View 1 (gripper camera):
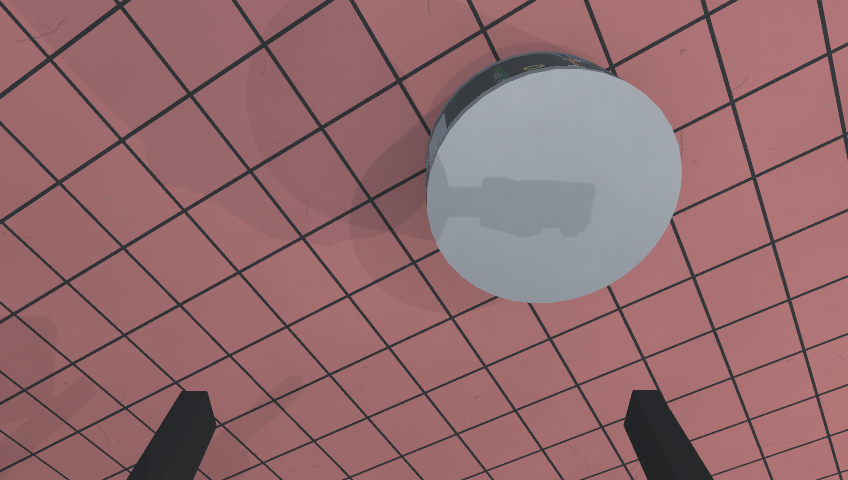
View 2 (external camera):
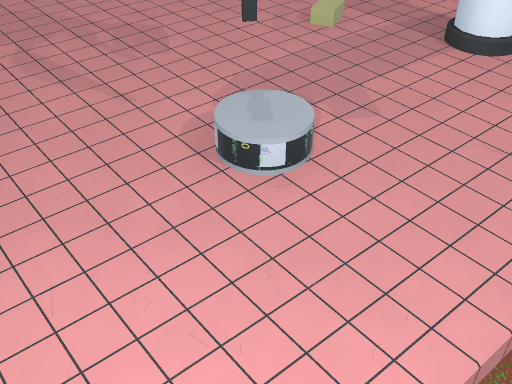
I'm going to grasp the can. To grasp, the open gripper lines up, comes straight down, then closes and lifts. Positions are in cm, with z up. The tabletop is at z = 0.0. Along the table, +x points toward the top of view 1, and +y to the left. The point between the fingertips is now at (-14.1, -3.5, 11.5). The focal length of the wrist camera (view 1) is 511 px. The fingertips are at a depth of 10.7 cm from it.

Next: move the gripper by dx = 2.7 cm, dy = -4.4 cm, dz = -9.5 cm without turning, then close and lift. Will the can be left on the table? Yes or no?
No
